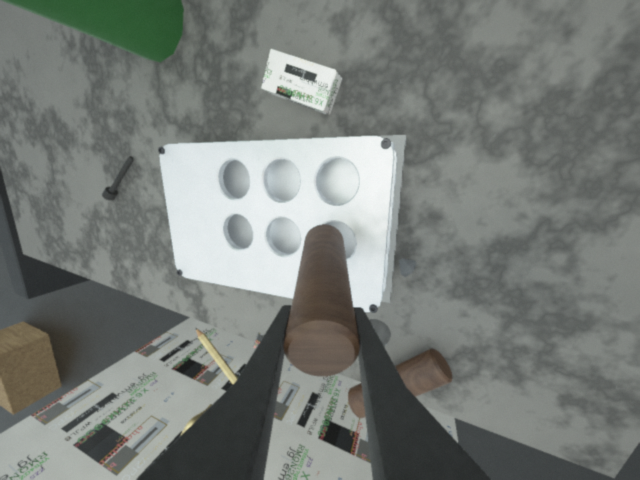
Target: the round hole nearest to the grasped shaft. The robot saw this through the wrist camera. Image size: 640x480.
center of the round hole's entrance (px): (334, 242)
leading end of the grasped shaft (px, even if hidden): (324, 241)
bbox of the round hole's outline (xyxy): [314, 221, 355, 262]
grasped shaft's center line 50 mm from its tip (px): (323, 278)
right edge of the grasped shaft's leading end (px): (340, 240)
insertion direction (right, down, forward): [0.35, -0.25, 0.90]
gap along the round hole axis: 11.9 mm
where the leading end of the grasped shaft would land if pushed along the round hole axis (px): (329, 238)
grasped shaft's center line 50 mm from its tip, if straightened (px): (293, 262)
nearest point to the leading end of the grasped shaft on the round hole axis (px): (329, 246)

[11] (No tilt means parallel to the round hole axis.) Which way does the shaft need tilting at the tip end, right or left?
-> Right

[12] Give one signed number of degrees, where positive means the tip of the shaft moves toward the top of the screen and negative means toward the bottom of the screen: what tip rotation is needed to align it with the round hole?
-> -10

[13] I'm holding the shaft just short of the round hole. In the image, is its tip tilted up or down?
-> Up

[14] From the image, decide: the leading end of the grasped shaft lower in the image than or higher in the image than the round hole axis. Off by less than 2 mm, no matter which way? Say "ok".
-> higher
